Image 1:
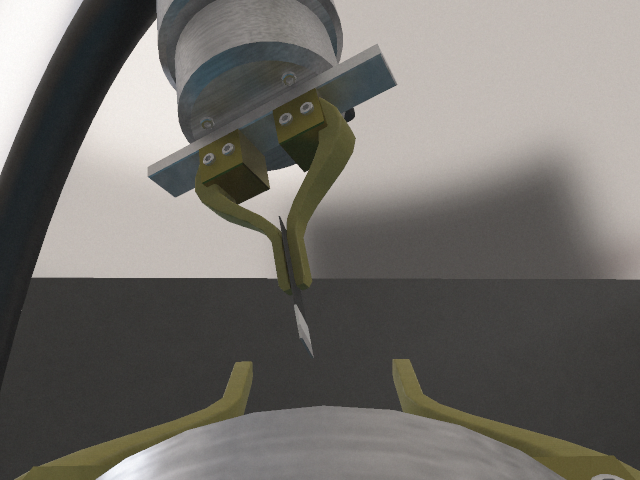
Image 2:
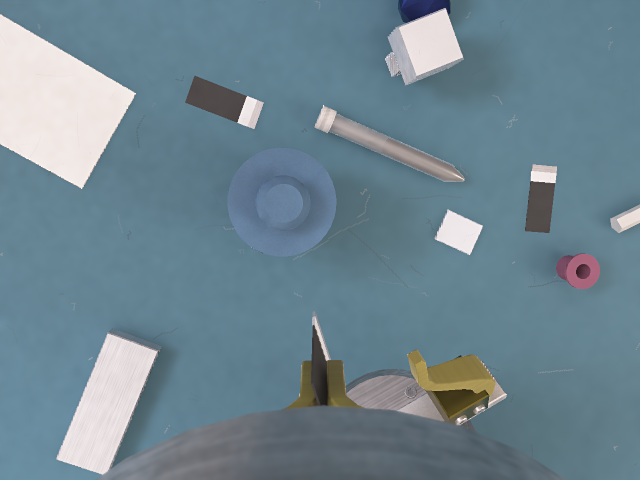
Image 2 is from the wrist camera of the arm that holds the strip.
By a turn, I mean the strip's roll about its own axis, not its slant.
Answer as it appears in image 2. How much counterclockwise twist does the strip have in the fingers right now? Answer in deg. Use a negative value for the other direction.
16

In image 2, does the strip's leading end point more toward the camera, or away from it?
Away

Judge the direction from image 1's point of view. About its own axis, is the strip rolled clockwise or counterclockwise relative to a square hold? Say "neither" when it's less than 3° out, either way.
Clockwise
